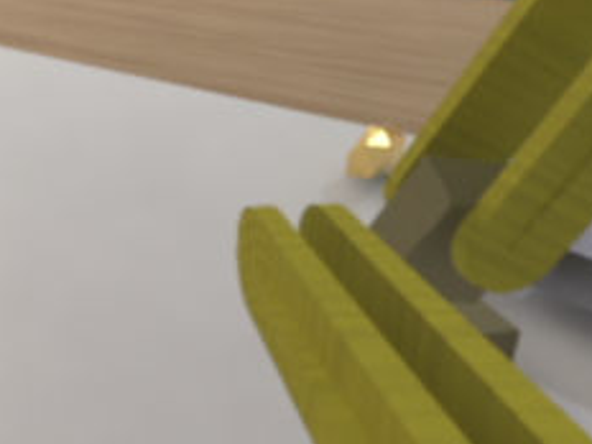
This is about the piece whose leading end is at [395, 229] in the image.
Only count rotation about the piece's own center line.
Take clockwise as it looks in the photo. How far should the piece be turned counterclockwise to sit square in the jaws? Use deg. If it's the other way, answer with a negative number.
22.8
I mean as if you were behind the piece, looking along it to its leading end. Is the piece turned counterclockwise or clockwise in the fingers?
Counterclockwise
